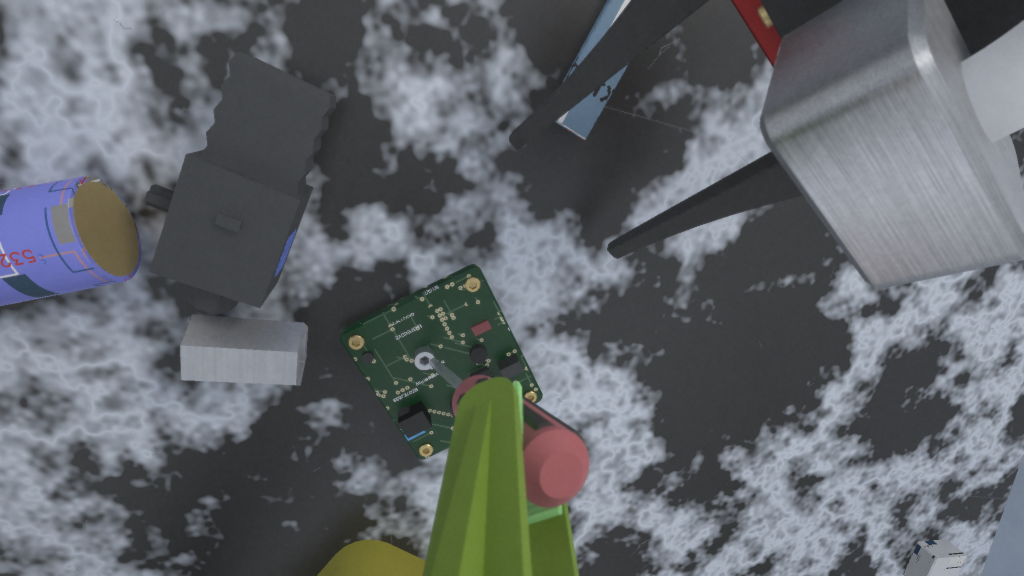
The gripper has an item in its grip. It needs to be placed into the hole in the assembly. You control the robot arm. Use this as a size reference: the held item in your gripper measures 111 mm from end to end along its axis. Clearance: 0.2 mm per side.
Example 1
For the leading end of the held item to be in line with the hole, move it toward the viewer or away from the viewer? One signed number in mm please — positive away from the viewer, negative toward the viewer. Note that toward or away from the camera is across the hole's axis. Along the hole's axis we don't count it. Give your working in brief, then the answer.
Tip at [433, 361], hole at [424, 361]
Gap along the axis ≈ 5.5 mm
Pushed straight in, it lands at [432, 355]
Its miss has a component of 4.7 px toward the viewer
Scale that way ≈ 2.3 px/mm
Offset = 4.7 / 2.3 = 2.0 mm
So: 2.0
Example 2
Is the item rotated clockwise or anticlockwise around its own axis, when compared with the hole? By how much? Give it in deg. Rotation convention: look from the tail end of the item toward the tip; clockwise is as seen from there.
Can't tell exactly from this view: somewhere between 25 degrees clockwise and 5 degrees anticlockwise. A closer look or another angle would help.
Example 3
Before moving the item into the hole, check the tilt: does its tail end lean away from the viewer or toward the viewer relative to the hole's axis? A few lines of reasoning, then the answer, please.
Tip at [433, 361]
50 mm back along its center line: [468, 393]
If it were straight, that would be at [443, 441]
The difference has a component of 38.9 px toward the viewer
At about 2.96 px/mm, that's 38.9 / 2.96 = 13.1 mm
Its tail end leans asin(13.1 / 50) = 15° that way, so its tip points away from the viewer
So: toward
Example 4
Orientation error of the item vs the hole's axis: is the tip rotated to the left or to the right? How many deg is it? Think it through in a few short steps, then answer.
Tip at [433, 361]
50 mm back along its center line: [468, 393]
If it were straight, that would be at [443, 441]
The difference has a component of 30.1 px to the right
At about 3.49 px/mm, that's 30.1 / 3.49 = 8.6 mm
Its tail end leans asin(8.6 / 50) = 10° that way, so its tip points to the left
So: left, 10 degrees
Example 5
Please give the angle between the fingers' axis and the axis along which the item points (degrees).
30 degrees
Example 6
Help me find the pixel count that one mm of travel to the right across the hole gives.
2.6
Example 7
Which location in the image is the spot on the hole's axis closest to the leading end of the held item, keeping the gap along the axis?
[425, 367]
